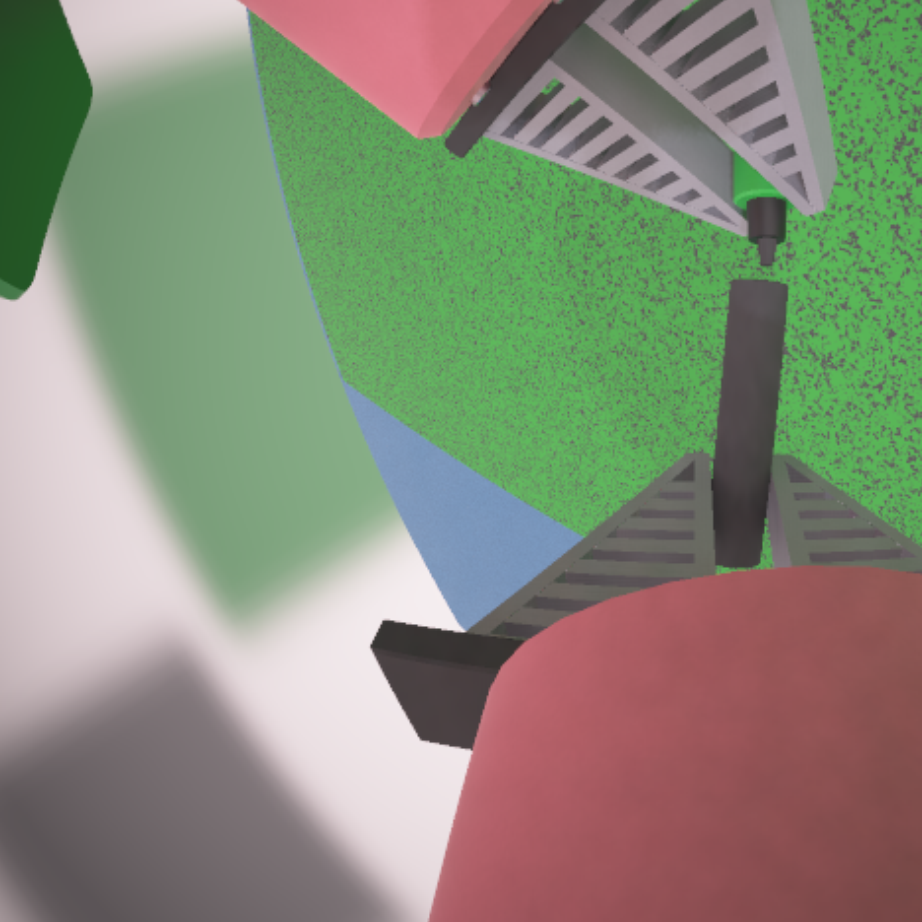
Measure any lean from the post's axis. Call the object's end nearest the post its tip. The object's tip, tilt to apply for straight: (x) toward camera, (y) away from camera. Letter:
y
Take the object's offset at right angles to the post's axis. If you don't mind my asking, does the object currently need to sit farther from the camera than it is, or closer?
closer
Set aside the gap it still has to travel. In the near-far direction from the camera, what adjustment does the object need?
Move it nearer the camera.
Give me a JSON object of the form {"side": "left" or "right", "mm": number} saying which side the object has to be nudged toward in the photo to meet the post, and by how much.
{"side": "right", "mm": 1.4}
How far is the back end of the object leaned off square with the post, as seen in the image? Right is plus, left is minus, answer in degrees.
-5°
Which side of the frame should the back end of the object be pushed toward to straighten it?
Right
